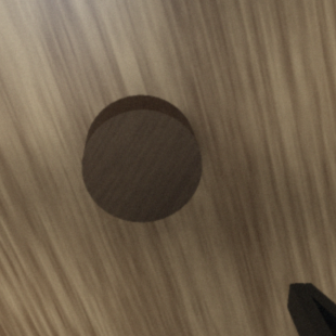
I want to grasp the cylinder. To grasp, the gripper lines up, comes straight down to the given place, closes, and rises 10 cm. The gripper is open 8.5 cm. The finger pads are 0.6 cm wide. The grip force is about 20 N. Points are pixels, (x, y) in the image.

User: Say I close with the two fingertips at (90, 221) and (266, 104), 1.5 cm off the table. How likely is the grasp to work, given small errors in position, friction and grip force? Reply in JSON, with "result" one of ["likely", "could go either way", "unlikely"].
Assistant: {"result": "could go either way"}
